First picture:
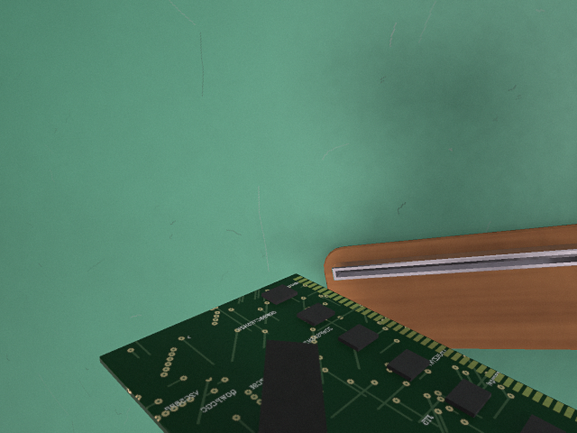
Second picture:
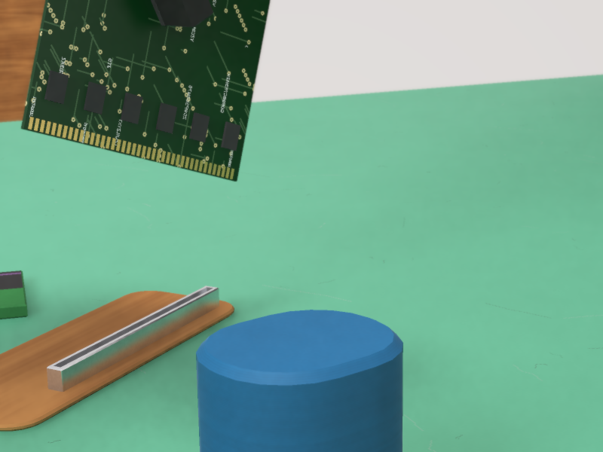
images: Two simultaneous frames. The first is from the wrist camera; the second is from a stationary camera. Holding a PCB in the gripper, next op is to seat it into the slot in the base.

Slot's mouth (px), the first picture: (445, 266)
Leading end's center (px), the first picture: (414, 333)
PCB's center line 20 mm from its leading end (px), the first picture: (370, 366)
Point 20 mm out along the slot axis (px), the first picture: (439, 285)
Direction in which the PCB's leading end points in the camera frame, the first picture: [0.70, -0.20, 0.69]
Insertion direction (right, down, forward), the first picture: [0.41, -0.22, 0.89]
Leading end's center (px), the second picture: (137, 157)
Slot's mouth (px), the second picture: (140, 323)
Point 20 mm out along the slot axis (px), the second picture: (137, 264)
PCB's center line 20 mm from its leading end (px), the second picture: (148, 95)
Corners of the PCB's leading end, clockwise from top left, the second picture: (26, 130), (29, 130), (232, 180), (229, 180)
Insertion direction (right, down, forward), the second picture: [0.02, 0.97, 0.25]
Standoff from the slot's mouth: 54.4 mm
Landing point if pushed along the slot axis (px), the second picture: (145, 320)
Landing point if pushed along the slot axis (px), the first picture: (437, 267)
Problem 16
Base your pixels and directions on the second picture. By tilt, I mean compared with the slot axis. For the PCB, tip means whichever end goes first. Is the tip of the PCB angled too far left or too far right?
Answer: Too far left
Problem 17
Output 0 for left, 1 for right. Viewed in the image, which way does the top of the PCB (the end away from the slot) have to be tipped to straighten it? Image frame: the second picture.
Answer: 0
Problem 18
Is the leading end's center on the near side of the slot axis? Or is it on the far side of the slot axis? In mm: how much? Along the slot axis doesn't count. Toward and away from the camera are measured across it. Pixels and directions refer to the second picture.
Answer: 2.3 mm to the far side
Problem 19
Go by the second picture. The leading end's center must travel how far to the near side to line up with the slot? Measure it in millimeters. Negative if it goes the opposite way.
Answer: 2.3
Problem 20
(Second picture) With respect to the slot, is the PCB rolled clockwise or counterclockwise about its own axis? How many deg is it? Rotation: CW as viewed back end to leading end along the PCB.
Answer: 18.8° clockwise
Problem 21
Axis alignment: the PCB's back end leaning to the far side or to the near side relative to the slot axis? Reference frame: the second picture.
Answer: Far side
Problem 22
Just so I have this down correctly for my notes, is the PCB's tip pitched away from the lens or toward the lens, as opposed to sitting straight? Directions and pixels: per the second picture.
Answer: Toward
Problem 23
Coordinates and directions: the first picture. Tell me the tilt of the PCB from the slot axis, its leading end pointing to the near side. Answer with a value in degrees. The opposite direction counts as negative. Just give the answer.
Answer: 6.4
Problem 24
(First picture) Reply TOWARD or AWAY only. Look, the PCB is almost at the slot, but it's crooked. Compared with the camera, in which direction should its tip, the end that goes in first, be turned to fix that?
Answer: AWAY
